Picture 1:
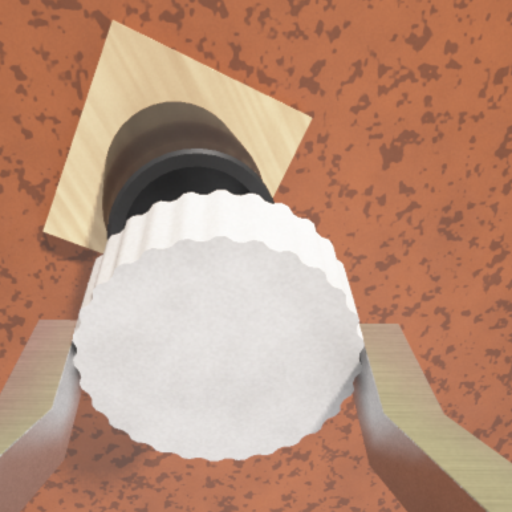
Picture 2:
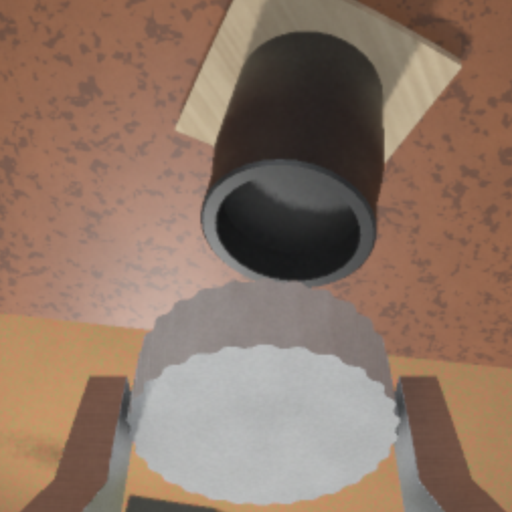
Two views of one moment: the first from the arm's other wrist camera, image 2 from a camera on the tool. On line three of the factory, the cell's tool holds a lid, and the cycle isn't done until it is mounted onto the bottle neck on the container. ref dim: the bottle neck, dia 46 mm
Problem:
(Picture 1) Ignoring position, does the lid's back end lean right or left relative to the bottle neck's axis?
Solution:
left
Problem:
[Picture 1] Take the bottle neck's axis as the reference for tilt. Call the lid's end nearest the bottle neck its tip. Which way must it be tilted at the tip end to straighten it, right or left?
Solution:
left
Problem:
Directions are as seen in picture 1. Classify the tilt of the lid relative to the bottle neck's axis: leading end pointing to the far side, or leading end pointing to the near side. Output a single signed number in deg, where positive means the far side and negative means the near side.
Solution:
-7
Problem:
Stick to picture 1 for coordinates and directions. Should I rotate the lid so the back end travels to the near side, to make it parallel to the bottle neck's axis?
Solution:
yes
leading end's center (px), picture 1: (217, 312)
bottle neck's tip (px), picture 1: (194, 239)
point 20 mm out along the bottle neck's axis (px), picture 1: (203, 267)
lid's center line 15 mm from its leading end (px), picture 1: (217, 359)
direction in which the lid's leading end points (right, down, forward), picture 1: [0.03, -0.65, 0.76]
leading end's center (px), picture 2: (263, 375)
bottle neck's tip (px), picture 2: (287, 232)
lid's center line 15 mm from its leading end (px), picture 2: (263, 432)
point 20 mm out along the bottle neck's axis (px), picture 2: (277, 291)
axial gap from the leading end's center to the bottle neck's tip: 0.0437 m
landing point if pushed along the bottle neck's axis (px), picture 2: (286, 231)
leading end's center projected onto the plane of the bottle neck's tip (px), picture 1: (195, 241)
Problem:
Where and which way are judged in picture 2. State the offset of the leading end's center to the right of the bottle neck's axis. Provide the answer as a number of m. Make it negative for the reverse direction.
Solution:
-0.0001
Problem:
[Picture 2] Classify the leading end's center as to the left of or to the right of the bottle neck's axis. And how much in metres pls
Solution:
left, 0.0001 m
